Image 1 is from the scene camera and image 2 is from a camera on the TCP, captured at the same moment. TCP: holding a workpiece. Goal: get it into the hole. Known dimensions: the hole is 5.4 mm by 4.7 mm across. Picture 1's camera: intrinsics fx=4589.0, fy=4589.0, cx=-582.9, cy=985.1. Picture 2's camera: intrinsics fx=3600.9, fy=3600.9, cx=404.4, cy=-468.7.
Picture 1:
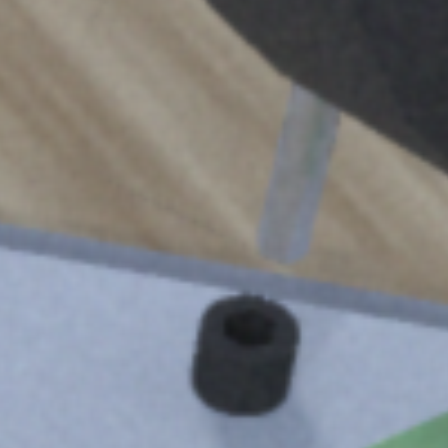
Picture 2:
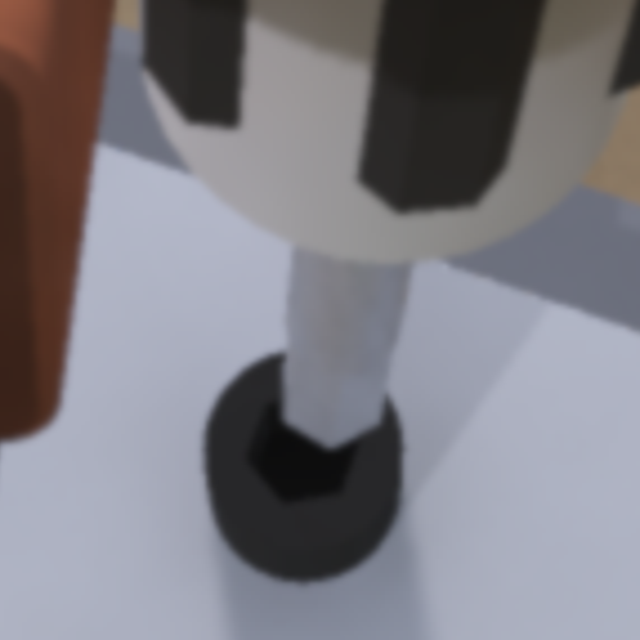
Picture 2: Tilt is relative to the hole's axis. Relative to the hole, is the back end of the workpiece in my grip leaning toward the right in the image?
Yes
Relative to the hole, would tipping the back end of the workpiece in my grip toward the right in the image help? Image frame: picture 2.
No
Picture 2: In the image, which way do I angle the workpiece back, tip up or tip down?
Tip up
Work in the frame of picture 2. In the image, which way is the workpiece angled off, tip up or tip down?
Tip down
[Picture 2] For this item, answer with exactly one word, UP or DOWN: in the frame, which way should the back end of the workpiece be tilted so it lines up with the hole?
DOWN
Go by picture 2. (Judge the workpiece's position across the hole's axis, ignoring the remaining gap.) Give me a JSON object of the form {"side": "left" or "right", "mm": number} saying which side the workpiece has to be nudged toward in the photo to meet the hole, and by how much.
{"side": "left", "mm": 1.3}
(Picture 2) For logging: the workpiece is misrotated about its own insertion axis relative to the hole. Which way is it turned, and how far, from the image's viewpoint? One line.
counterclockwise 19 degrees
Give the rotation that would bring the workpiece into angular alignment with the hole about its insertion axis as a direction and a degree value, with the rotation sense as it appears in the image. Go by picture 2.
clockwise 19 deg
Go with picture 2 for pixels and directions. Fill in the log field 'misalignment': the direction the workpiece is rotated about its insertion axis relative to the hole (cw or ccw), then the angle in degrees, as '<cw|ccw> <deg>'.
ccw 19
